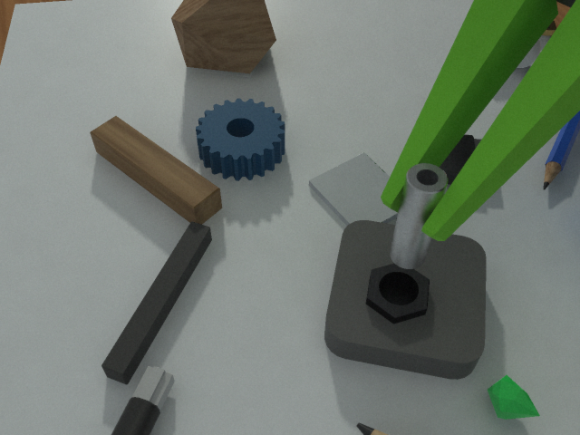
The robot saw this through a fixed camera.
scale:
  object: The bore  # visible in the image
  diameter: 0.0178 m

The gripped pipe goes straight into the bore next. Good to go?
Yes. It's lined up and straight, so push it straight in.
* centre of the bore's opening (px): [398, 288]
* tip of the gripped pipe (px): [407, 254]
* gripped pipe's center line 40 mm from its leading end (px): [424, 190]
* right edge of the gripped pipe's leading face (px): [425, 259]
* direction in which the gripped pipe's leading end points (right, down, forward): [-0.01, 0.63, 0.78]
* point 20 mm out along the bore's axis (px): [405, 262]
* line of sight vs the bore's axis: 34°
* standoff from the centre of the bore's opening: 26.1 mm
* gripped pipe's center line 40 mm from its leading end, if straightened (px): [424, 190]
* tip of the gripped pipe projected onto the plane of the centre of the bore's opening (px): [398, 288]
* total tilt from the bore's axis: 0°
